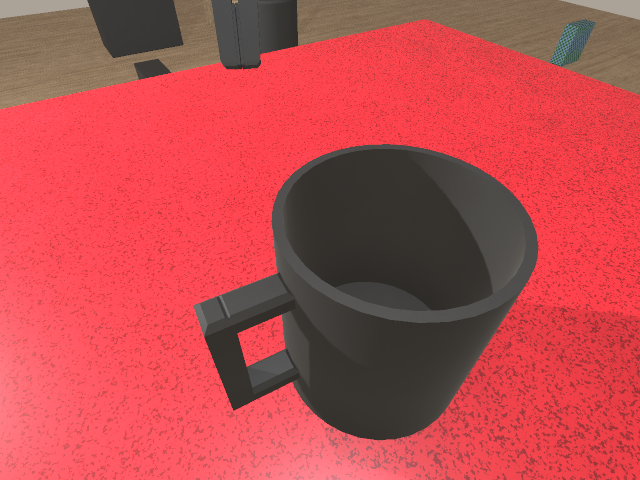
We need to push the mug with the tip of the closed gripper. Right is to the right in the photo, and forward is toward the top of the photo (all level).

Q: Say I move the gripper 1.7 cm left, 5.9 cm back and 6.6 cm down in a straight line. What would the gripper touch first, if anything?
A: Nothing
